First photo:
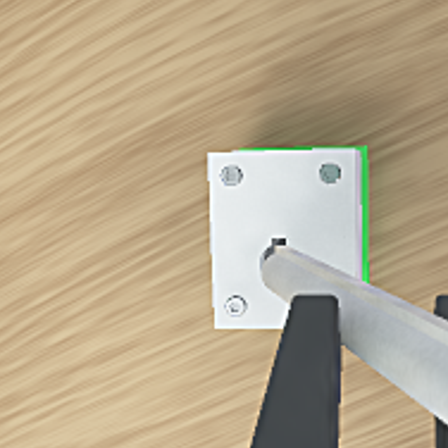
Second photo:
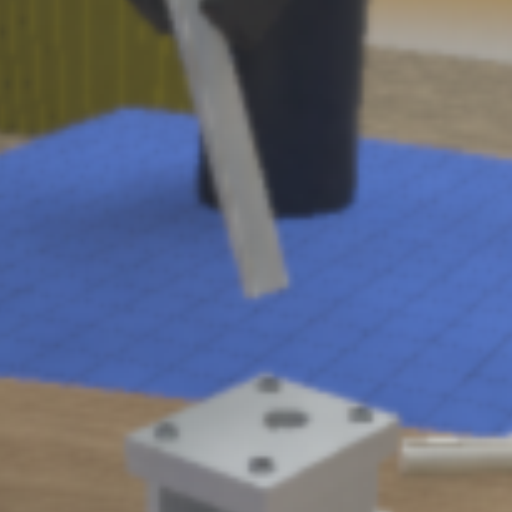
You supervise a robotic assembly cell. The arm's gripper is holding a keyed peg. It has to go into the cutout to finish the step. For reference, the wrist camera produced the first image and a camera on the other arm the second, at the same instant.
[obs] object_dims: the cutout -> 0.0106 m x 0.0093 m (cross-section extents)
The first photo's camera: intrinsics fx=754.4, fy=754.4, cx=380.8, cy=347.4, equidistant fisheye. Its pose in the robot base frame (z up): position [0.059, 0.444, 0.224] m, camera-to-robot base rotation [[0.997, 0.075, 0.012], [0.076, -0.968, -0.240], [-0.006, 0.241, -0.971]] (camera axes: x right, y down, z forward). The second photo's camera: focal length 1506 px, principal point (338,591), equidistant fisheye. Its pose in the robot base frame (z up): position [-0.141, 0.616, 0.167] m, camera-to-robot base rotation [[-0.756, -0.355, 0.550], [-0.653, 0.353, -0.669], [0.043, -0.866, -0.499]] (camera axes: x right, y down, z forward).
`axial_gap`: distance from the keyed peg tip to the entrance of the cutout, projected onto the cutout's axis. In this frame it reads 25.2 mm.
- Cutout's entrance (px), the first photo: (279,264)
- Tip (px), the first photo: (280,272)
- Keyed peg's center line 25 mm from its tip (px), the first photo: (316,294)
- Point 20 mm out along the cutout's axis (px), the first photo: (265,277)
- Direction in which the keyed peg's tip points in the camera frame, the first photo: [-0.36, -0.24, 0.90]
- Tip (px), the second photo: (268,291)
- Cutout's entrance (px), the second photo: (286,418)
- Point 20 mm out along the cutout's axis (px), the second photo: (290,320)
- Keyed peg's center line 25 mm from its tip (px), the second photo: (234,161)
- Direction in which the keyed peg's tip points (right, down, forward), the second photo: [0.24, 0.93, 0.27]
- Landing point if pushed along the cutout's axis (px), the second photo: (265,416)
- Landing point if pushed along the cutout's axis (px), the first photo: (295,256)
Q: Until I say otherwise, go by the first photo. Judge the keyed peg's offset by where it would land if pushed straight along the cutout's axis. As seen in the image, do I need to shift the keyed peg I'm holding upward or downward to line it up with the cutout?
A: downward
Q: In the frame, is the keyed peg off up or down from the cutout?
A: up
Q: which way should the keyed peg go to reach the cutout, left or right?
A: left
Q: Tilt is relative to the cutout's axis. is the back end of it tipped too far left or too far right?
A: right
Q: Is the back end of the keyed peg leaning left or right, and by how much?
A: Right, 21.3°
